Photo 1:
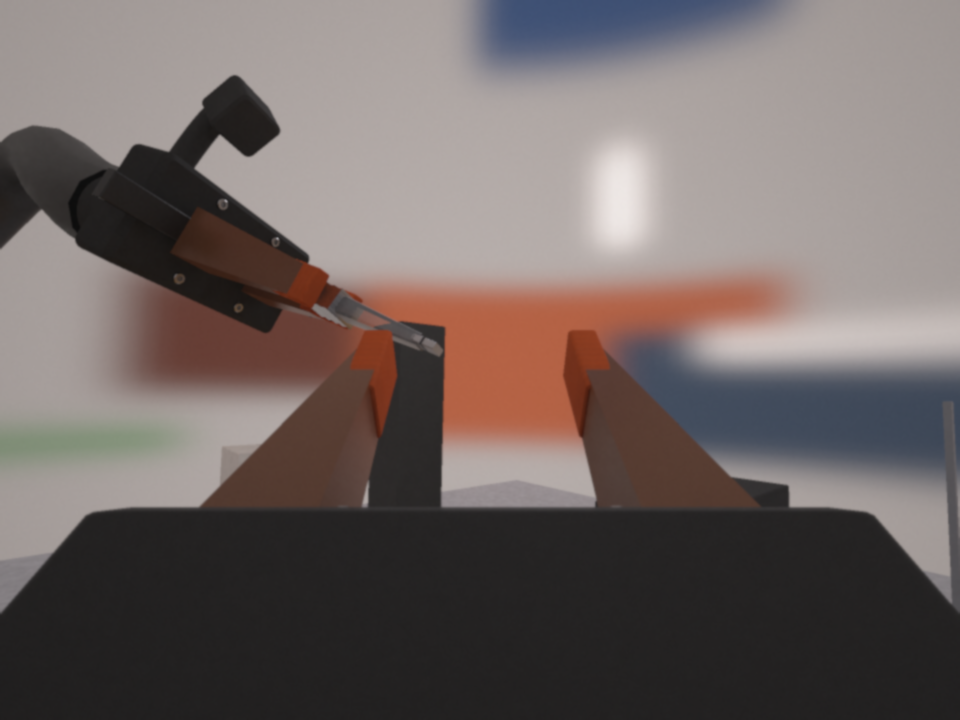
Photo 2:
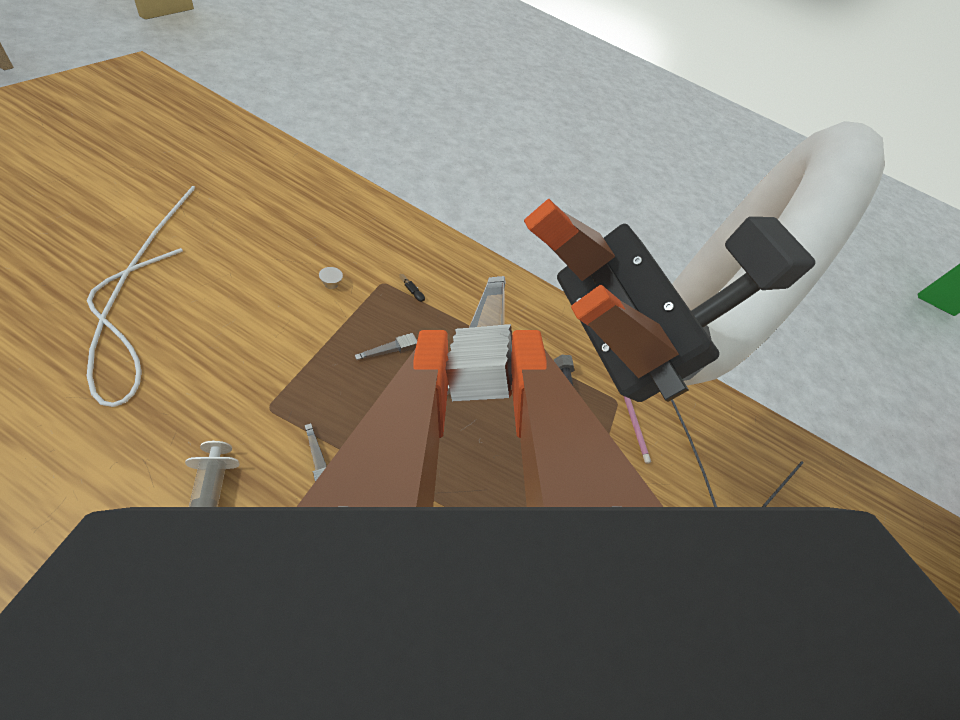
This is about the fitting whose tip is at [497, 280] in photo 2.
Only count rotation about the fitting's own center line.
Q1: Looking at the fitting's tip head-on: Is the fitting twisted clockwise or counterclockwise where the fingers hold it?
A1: clockwise

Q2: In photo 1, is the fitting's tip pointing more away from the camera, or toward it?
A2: toward

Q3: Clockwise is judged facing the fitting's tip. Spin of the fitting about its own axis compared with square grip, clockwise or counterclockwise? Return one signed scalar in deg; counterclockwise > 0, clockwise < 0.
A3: -8
